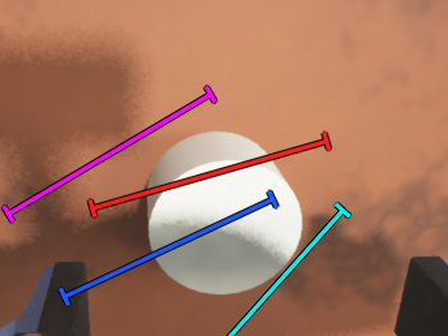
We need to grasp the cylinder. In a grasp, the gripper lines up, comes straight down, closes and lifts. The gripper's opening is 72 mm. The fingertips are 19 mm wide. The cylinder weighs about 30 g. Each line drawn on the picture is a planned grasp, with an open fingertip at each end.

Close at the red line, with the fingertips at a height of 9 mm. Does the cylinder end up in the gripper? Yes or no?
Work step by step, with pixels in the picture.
Open fingertips: (92, 208) and (326, 141)
Way in: clear.
The fingers overlap it by 14 mm from their tips.
Width at the pads: 42 mm
Once gripped, the pads press on it about 5° from head-on.
Weight: about 30 g
Center of mass: (218, 211), 12 mm horizontally from the middle of where it's gripped
The pads can hold that.
Answer: Yes
